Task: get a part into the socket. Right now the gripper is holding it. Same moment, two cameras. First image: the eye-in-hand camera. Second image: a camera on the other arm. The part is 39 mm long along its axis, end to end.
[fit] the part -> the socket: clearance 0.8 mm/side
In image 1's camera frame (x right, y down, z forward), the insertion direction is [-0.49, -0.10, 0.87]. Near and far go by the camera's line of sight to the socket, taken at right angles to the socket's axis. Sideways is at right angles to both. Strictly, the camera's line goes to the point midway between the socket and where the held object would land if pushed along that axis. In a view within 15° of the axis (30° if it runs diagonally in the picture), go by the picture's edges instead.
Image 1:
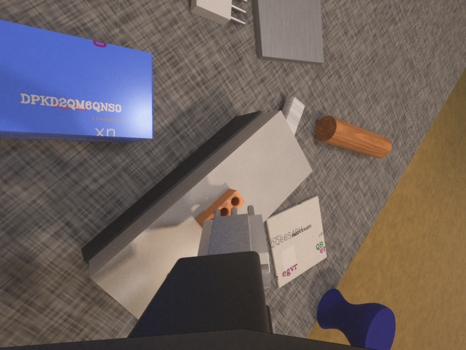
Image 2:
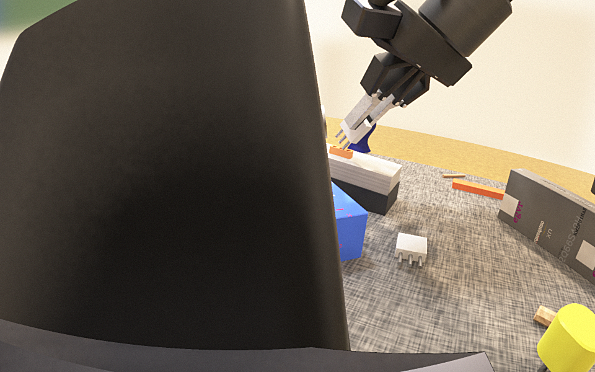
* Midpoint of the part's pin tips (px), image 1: [234, 209]
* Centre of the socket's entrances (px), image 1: [224, 212]
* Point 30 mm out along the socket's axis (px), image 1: [259, 228]
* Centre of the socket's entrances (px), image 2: [341, 148]
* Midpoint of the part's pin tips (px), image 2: [339, 142]
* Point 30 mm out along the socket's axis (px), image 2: [346, 120]
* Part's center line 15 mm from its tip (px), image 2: [348, 133]
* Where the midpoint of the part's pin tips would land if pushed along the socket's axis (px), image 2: [338, 147]
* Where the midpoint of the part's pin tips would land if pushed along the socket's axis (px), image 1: [228, 207]

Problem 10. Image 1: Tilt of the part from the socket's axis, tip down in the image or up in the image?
Up

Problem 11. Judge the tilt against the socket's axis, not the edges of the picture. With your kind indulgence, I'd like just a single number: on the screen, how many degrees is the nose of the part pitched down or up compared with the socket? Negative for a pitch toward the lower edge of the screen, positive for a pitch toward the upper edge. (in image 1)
+28°

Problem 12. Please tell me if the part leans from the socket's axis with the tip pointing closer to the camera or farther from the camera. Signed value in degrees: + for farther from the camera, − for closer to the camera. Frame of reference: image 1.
20

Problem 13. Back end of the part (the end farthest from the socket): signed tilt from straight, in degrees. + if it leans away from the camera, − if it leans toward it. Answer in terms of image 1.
-20°

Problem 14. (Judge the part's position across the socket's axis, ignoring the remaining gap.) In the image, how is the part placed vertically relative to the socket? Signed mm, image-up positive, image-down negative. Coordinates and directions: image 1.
+3.1 mm

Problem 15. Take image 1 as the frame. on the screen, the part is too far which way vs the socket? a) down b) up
b

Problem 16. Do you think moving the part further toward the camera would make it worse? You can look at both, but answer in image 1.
No

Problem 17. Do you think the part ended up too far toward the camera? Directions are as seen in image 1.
No

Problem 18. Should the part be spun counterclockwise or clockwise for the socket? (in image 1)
Counterclockwise

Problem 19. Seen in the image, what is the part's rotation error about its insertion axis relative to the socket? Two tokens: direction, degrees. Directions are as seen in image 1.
clockwise 25

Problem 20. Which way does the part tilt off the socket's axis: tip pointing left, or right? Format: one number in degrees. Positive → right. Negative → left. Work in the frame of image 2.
-30

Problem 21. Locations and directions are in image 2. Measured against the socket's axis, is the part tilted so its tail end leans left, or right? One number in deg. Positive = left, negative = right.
-30
